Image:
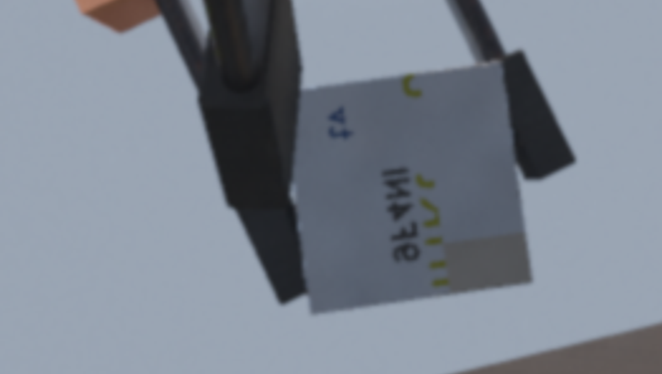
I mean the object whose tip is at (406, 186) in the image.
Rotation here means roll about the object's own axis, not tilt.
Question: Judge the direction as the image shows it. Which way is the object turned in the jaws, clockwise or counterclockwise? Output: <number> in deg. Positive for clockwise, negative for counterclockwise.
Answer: 17.7
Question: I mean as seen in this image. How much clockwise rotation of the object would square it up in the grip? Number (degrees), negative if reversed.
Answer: -17.7
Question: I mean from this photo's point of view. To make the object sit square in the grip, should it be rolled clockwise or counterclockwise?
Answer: Counterclockwise
